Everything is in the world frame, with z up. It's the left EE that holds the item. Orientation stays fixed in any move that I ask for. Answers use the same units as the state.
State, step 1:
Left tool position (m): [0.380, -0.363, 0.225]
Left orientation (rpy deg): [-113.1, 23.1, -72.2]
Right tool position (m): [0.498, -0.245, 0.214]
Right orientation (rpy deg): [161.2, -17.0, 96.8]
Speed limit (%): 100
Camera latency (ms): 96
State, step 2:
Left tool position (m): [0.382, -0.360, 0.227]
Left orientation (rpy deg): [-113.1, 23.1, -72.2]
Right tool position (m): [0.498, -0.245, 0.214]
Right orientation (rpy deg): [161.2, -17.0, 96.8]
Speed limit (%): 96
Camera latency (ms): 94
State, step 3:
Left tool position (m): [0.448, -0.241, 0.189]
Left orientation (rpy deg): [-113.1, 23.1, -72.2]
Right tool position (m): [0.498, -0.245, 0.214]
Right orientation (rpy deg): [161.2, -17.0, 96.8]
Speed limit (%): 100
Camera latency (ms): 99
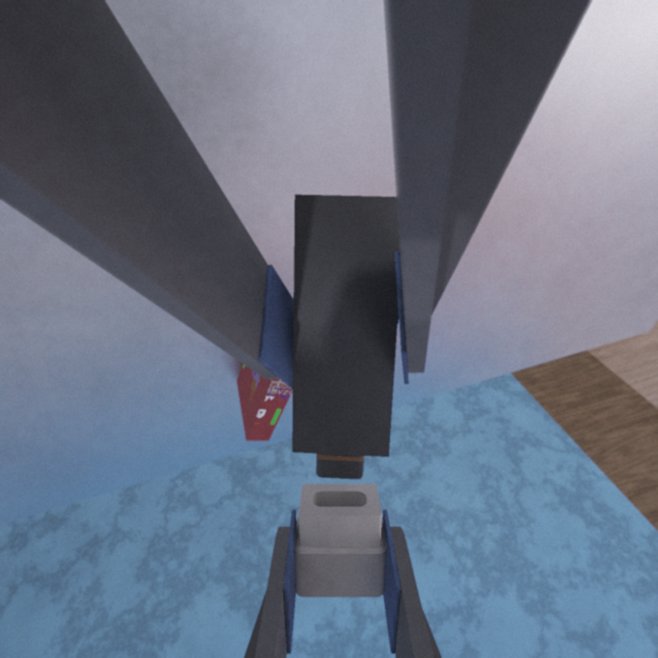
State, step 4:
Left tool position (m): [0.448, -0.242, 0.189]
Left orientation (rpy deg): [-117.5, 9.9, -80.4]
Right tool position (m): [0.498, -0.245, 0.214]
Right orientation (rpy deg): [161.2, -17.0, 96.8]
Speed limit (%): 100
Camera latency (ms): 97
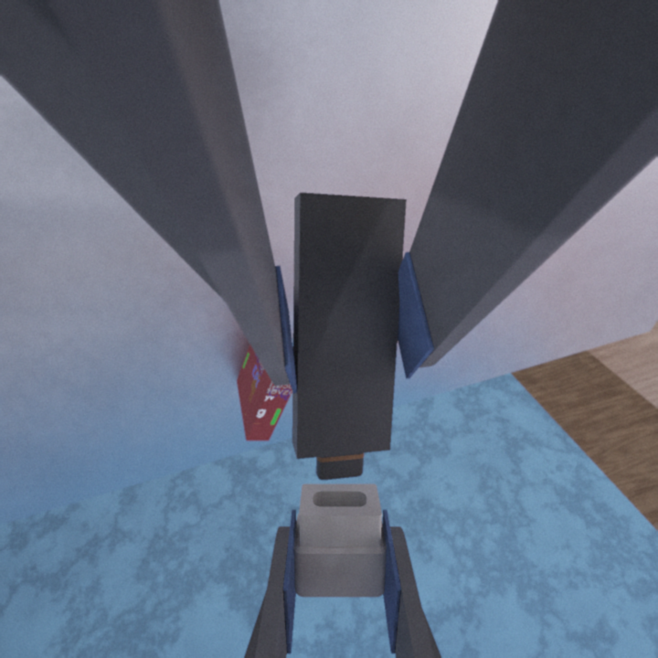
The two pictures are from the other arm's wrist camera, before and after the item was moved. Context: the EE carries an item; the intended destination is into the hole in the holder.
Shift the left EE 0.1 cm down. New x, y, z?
[0.448, -0.242, 0.188]
